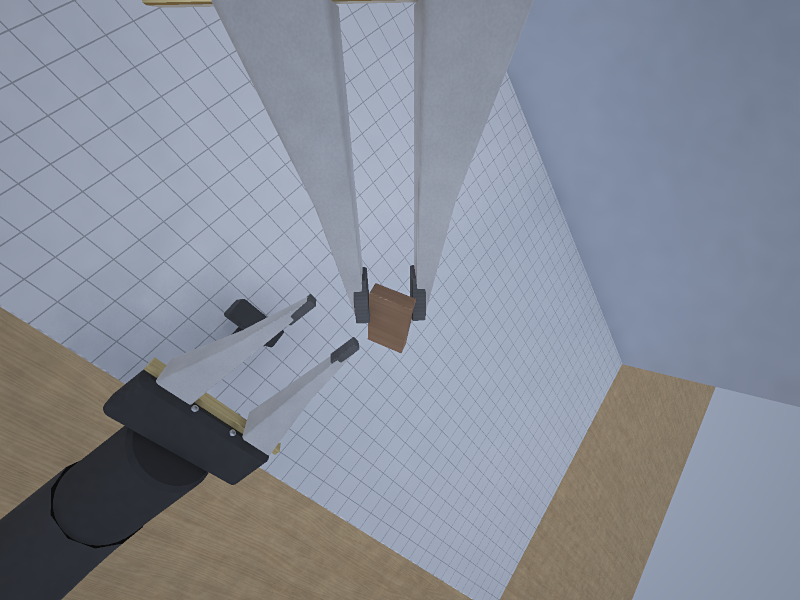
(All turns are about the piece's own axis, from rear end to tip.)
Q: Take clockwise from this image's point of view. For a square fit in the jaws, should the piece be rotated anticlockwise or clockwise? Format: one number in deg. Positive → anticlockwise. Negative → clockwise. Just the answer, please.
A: +26

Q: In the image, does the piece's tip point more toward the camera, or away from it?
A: away

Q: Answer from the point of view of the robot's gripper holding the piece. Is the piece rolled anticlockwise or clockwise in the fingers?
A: clockwise

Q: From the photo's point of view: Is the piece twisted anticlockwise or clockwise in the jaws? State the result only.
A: clockwise

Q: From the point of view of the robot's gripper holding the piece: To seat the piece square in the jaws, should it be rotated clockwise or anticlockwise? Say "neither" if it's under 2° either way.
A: anticlockwise
